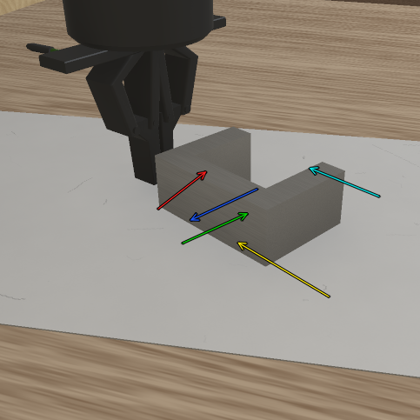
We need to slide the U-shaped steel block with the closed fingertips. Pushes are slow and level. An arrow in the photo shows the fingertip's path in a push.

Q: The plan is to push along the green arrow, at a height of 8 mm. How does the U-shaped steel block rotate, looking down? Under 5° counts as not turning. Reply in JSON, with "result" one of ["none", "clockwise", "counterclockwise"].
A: {"result": "counterclockwise"}
